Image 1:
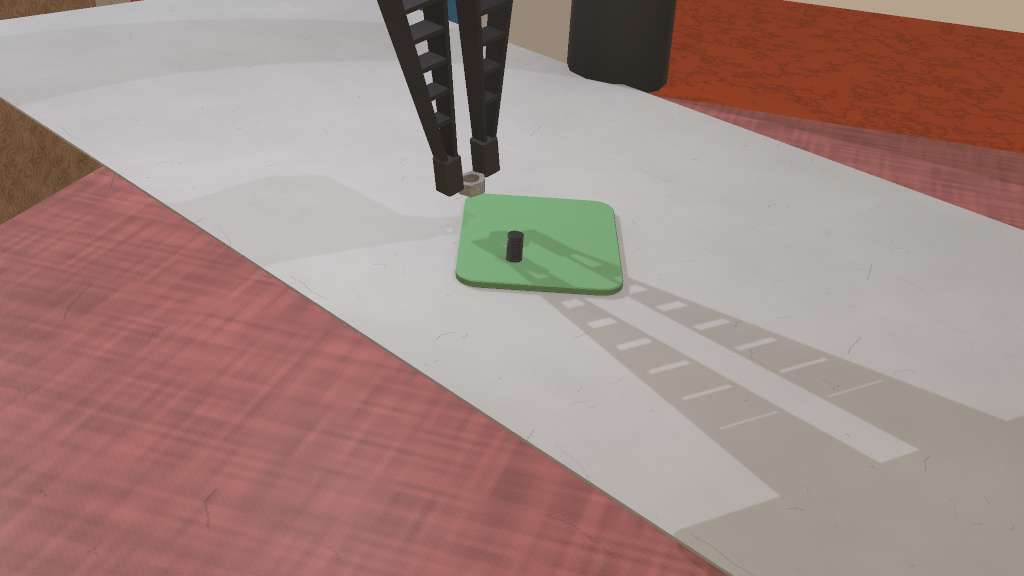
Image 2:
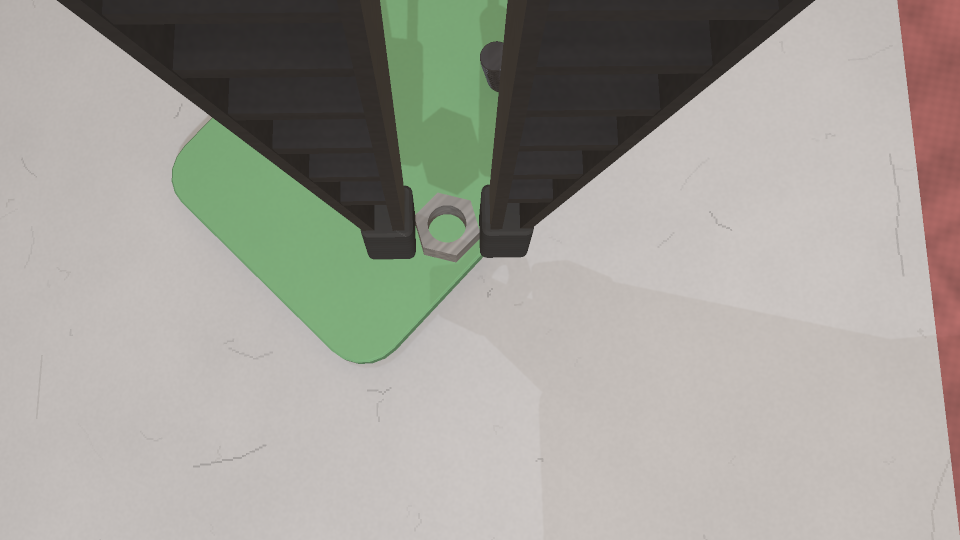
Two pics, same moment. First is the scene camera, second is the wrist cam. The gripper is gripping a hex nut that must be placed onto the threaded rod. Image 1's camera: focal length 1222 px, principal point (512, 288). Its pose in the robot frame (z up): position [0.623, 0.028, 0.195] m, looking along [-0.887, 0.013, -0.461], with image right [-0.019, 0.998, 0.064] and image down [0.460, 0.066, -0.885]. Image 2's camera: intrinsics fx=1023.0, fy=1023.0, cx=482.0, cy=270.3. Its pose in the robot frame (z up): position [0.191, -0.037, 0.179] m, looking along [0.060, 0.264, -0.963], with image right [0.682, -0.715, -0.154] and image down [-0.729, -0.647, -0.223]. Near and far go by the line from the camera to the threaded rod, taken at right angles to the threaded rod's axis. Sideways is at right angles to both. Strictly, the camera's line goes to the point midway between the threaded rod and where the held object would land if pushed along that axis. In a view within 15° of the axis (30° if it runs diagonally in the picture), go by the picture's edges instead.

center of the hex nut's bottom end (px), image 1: (472, 190)
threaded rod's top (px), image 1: (515, 233)
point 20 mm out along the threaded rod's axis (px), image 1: (519, 181)
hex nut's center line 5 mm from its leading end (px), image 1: (471, 178)
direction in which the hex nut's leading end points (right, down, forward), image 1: [0.06, 0.82, 0.57]
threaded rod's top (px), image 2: (495, 55)
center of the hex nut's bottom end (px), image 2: (447, 232)
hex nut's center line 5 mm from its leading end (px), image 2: (447, 223)
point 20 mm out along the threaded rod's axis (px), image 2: (477, 2)
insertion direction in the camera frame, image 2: [0.15, 0.22, 0.96]
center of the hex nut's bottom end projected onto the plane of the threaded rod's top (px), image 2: (450, 237)
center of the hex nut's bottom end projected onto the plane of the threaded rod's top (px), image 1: (471, 197)
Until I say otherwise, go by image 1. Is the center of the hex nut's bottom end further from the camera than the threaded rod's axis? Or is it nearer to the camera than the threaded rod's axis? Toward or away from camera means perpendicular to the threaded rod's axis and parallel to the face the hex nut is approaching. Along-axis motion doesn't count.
further
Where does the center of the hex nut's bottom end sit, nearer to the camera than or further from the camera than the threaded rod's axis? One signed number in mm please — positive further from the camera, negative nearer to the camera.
29.4
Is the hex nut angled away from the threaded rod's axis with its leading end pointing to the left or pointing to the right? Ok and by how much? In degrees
right, 7 degrees
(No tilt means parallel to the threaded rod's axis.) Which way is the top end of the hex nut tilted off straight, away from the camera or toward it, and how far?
Toward the camera, 8 degrees
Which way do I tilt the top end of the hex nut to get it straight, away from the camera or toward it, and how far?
Away from the camera, 8 degrees
